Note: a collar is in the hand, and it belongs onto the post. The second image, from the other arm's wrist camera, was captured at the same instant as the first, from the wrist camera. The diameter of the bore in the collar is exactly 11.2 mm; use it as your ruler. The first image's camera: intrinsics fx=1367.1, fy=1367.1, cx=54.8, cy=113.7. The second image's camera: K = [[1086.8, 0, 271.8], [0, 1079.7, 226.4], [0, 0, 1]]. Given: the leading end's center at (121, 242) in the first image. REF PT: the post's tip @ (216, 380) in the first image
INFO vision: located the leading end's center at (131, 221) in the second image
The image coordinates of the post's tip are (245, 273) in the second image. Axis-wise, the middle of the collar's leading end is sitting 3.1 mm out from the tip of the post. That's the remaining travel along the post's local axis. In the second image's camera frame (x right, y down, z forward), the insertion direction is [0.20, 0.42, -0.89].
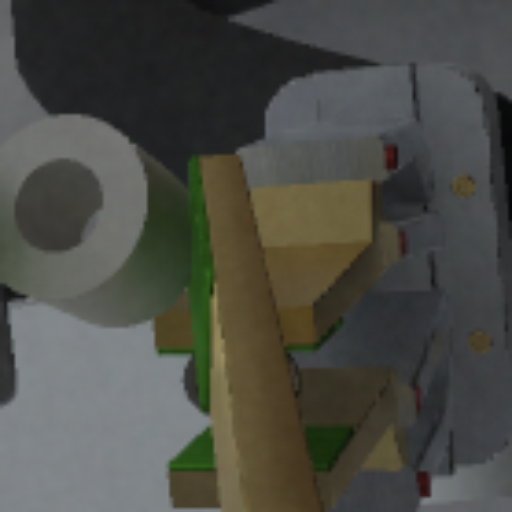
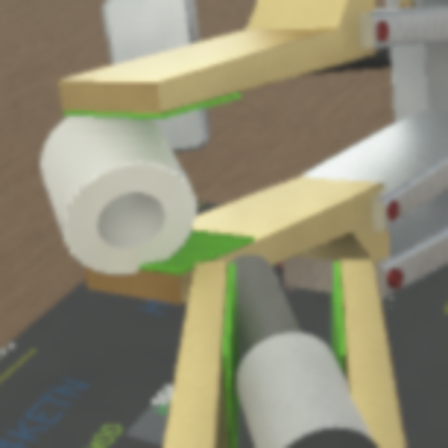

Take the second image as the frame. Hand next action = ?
Tilt the collar's tail end 5° to the right and 13° further from the camera, pivoting on its leading end. Shift the collar 15.3 mm to the right and 14.0 mm further from the camera. Then guide it straight on.
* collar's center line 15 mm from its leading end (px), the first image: (73, 214)
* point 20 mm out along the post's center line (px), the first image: (196, 379)
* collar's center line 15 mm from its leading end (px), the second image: (110, 172)
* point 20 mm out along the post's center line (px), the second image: (226, 224)
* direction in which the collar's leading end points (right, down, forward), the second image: [0.34, 0.56, -0.75]
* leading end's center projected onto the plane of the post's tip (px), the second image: (133, 229)
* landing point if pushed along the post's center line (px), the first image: (125, 245)

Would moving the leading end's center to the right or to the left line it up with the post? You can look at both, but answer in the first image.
right

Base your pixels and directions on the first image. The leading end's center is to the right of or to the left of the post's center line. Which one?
left

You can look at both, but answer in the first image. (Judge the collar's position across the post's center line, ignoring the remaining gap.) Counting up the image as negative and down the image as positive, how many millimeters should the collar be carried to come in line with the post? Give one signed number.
+17.3 mm

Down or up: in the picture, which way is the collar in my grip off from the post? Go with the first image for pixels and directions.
up
